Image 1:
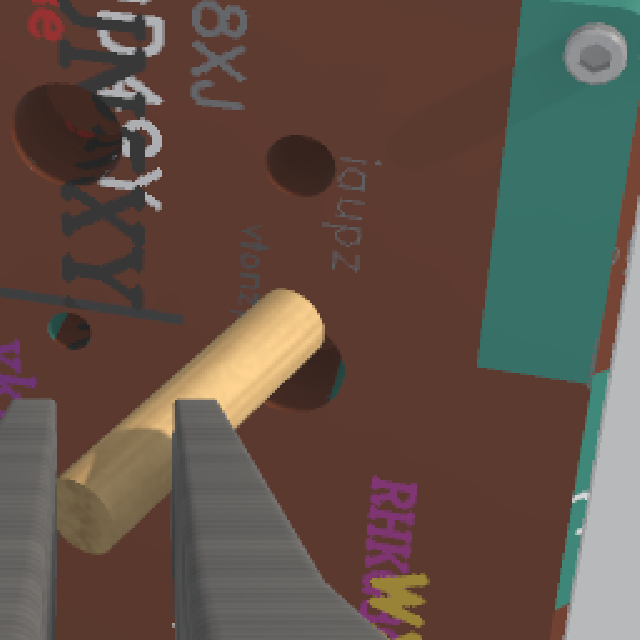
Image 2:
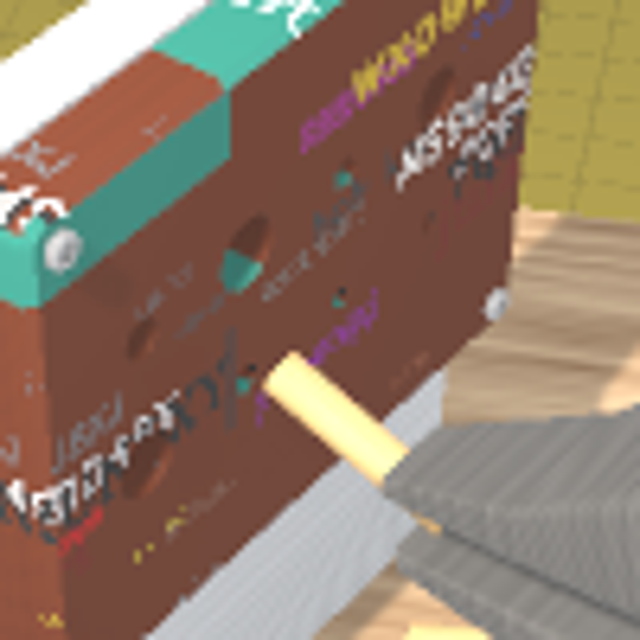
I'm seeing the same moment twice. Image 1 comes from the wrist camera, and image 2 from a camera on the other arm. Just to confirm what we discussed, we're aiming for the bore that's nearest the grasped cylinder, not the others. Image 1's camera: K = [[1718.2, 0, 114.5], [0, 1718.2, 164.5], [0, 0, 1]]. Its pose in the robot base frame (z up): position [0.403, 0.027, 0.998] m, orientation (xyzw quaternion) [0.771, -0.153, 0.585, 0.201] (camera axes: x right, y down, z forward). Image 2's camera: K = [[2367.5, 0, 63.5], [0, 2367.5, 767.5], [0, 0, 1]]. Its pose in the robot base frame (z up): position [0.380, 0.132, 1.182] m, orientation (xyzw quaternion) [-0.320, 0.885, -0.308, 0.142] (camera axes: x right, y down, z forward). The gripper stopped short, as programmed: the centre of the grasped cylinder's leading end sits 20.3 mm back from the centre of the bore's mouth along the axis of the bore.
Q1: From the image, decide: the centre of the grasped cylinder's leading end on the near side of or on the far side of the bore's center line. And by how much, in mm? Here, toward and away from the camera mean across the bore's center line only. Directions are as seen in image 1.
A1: 2 mm to the far side
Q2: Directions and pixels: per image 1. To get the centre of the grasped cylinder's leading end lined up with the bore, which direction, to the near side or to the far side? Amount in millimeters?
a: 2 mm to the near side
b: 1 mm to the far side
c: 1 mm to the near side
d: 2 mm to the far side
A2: a
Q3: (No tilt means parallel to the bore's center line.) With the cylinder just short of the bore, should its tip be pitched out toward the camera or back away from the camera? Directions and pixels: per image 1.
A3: Back away from the camera
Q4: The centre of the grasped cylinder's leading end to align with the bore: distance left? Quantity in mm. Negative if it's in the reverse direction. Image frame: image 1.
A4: 4
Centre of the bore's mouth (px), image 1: (300, 166)
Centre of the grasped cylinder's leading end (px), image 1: (291, 322)
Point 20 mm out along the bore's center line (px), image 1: (256, 282)
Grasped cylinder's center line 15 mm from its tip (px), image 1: (189, 415)
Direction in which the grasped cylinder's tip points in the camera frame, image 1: [0.59, -0.41, 0.70]
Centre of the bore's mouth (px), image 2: (142, 339)
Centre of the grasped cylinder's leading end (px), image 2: (280, 371)
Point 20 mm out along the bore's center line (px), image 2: (262, 402)
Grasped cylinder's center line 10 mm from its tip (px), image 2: (339, 421)
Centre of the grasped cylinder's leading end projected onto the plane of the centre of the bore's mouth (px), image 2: (156, 309)
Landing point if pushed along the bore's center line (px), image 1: (331, 200)
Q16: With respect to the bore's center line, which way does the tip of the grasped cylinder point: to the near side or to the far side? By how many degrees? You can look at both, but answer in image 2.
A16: 15.8° to the near side
